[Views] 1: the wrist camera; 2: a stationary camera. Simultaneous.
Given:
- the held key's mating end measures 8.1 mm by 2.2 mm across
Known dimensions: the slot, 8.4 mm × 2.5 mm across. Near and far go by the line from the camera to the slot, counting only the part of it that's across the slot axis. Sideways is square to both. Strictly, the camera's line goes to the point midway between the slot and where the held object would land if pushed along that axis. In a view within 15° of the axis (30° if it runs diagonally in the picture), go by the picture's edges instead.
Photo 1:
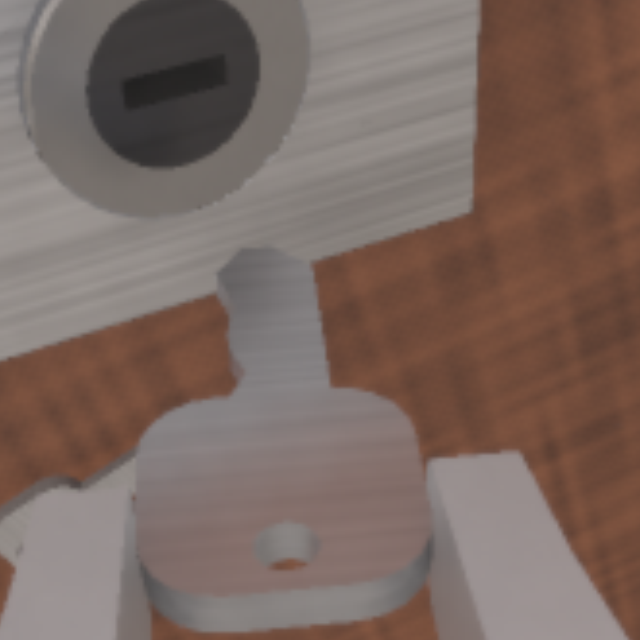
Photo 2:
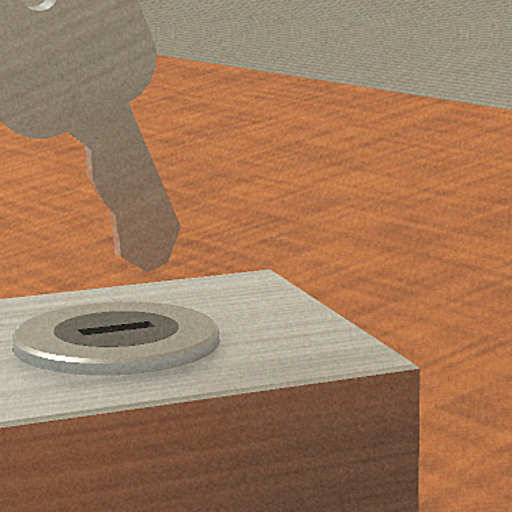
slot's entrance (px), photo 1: [175, 82]
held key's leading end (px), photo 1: [256, 260]
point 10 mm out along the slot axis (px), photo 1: [228, 139]
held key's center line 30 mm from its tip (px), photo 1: [285, 535]
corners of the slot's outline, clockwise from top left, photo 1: [120, 80], [224, 53], [227, 83], [125, 111]
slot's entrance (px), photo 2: [116, 328]
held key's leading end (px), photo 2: [154, 265]
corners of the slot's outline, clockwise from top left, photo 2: [77, 330], [148, 321], [155, 327], [83, 336]
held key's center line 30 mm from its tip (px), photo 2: [44, 11]
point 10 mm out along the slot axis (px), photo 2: [113, 244]
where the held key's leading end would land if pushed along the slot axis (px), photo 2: [157, 352]
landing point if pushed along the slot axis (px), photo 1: [206, 199]

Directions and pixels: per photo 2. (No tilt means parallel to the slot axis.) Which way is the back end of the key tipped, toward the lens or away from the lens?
Toward the lens

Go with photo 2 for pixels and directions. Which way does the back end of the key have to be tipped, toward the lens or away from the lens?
Away from the lens

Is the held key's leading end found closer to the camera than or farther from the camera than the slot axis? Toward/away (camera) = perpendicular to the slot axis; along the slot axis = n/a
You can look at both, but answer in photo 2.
closer

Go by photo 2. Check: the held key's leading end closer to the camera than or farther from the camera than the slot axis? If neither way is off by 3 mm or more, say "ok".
closer

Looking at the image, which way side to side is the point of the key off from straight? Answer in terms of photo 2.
Right

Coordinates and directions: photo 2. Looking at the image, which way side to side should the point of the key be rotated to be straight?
Left

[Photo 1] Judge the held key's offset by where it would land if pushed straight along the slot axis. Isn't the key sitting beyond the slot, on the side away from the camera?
Yes
